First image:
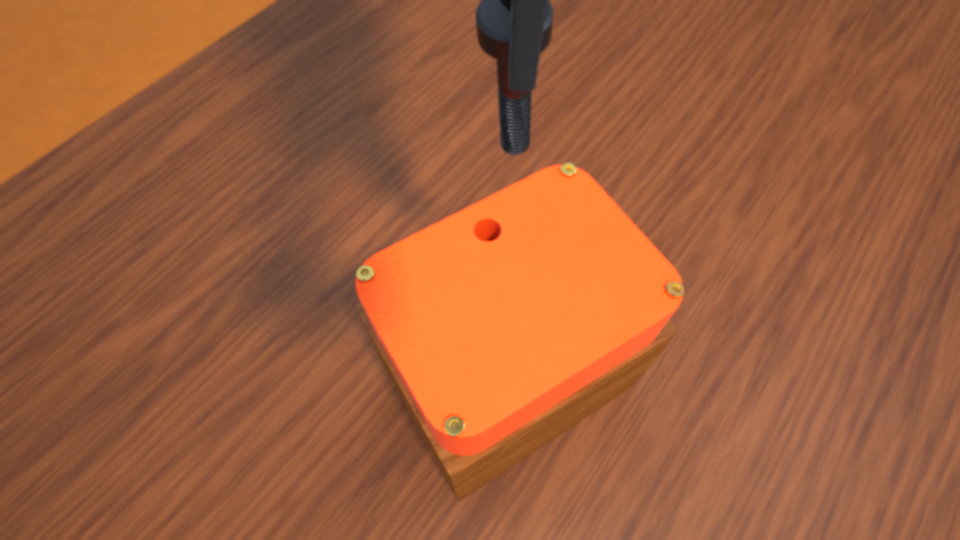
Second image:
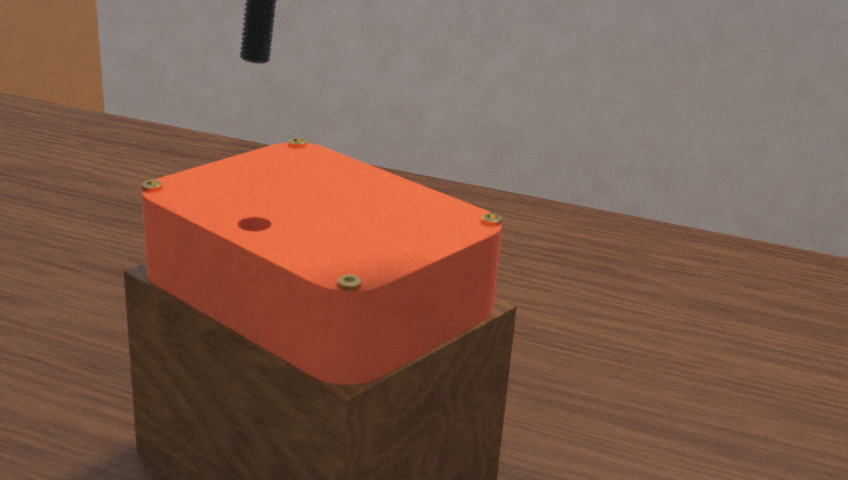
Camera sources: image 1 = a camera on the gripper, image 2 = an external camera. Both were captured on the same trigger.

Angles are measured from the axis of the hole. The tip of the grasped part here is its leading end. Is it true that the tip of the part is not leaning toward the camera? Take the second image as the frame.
Yes
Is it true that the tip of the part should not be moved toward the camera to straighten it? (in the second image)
No
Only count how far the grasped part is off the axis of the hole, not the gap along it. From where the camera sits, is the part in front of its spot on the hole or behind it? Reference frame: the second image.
behind
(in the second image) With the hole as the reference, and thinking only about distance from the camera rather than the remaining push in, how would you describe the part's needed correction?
Closer to the camera
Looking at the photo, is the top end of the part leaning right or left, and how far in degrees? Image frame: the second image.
Right, 6°
